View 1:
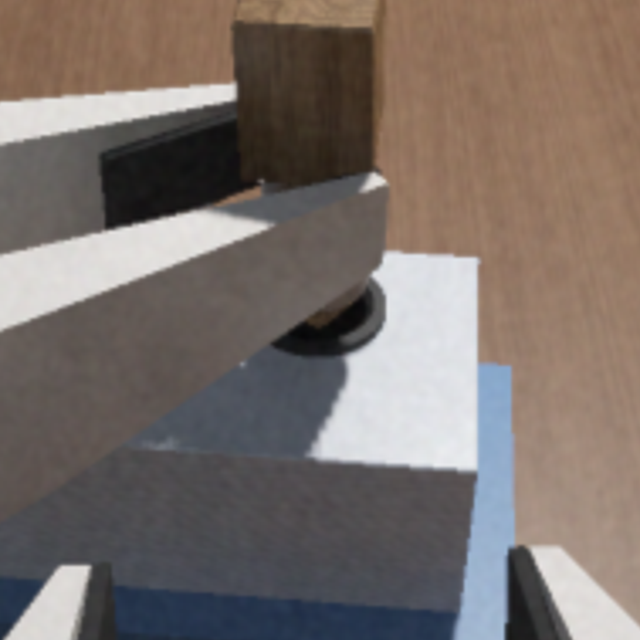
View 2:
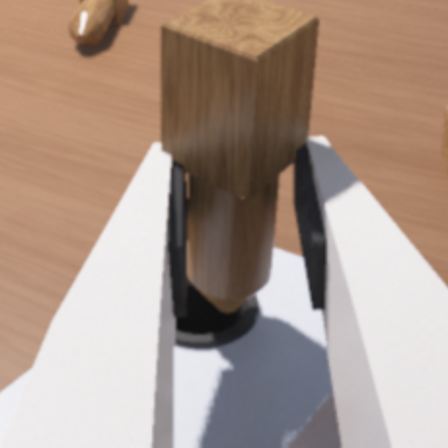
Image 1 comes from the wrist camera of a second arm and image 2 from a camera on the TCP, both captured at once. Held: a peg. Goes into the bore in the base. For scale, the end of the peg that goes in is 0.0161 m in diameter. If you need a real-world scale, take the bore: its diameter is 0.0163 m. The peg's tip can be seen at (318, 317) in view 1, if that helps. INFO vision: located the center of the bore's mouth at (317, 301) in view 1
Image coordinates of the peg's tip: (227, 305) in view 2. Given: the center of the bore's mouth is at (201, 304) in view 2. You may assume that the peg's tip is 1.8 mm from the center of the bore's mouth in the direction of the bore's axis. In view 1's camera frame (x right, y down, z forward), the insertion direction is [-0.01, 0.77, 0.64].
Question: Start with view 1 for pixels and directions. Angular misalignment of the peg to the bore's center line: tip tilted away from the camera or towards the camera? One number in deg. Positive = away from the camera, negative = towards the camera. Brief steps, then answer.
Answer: Tip at (318, 317)
50 mm back along its center line: (312, 63)
If it were straight, that would be at (323, 44)
The difference has a component of 17.4 px towards the camera
At about 3.87 px/mm, that's 17.4 / 3.87 = 4.5 mm
Its top leans asin(4.5 / 50) = 5° that way, so its tip points away from the camera
Answer: 5
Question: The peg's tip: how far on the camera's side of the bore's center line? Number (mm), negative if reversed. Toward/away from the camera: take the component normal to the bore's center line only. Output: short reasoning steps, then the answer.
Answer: View 1: tip at (318, 317), bore at (317, 301)
View 2: tip at (227, 305), bore at (201, 304)
Let g be the gap along the axis, d the offset away from view 1's camera, and s the offset to the right in view 1
s ≈ 0.2 mm
In view 1 it looks -2.5 mm out along the axis: 0.76 g + 0.65 d = -2.5
In view 2 it looks 5.0 mm across the axis (right is positive): -0.84 d + 0.55 s = 5.0
Solving: g = 1.7 mm, d = -5.8 mm
Answer: 5.8
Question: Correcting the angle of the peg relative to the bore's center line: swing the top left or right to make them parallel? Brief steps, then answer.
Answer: Tip at (318, 317)
50 mm back along its center line: (312, 63)
If it were straight, that would be at (323, 44)
The difference has a component of 11.0 px left
At about 7.34 px/mm, that's 11.0 / 7.34 = 1.5 mm
Its top leans asin(1.5 / 50) = 2° that way, so its tip points right
Answer: Right
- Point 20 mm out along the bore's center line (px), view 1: (319, 203)
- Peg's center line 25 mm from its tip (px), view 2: (232, 206)
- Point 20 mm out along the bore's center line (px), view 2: (197, 223)
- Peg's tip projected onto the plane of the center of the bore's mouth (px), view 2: (227, 312)
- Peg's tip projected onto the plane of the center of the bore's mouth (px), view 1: (318, 325)
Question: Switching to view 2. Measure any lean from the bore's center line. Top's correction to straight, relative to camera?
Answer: 4° away from the camera.
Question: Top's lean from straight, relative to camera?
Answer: 4° toward the camera.
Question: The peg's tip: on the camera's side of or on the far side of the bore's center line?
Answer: Camera's side
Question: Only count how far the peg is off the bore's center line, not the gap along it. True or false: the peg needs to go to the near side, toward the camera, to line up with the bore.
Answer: False
